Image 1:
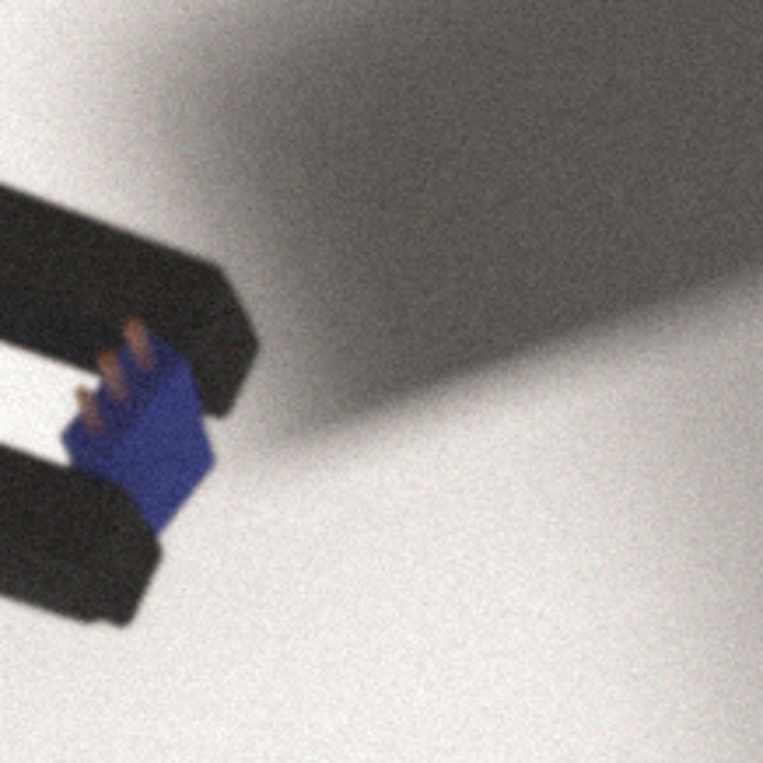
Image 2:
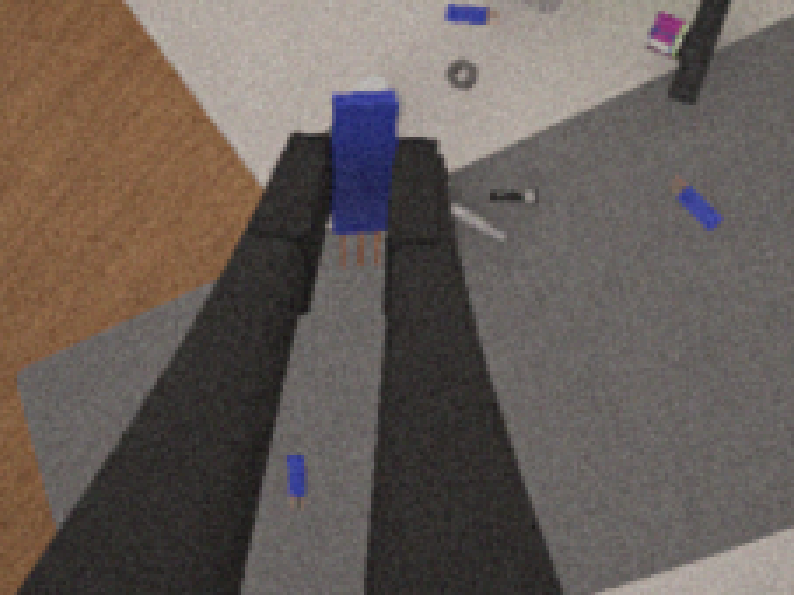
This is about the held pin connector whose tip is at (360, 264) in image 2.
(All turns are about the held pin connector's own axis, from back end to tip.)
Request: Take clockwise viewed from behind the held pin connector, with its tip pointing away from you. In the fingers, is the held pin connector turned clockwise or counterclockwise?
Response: counterclockwise
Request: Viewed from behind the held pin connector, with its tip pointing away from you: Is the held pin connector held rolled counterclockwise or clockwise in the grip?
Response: counterclockwise
